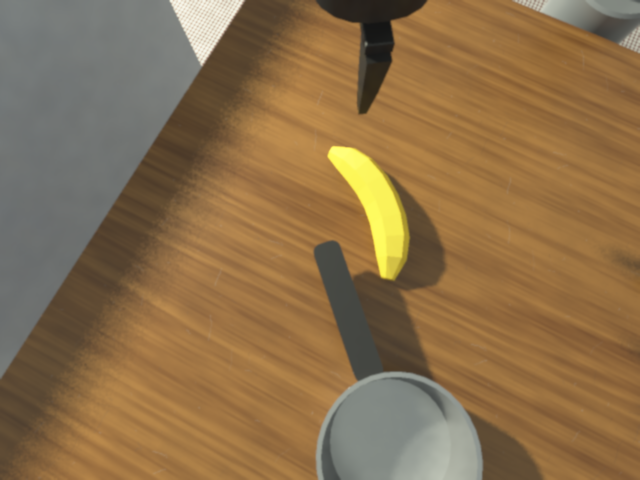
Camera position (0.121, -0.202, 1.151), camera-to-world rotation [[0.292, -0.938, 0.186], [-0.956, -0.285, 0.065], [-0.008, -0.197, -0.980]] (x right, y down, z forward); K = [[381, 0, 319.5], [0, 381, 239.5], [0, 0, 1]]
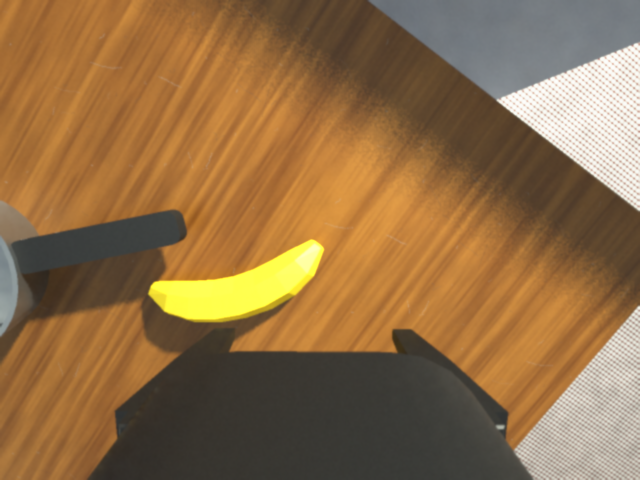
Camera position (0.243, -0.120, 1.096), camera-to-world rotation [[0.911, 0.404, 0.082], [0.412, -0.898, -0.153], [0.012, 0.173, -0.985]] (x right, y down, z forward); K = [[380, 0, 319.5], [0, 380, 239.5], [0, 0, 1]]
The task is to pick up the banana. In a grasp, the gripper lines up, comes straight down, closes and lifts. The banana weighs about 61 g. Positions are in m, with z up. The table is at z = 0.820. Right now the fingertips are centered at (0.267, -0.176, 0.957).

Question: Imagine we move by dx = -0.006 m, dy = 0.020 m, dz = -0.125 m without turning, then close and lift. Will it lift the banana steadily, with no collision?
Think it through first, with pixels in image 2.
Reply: Open fingertips: (275, 231) and (362, 232)
Their height above the table: 0.012 m
Way in: clear.
Between the pads: nothing. They close 0.009 m to the side of it.
Answer: No.
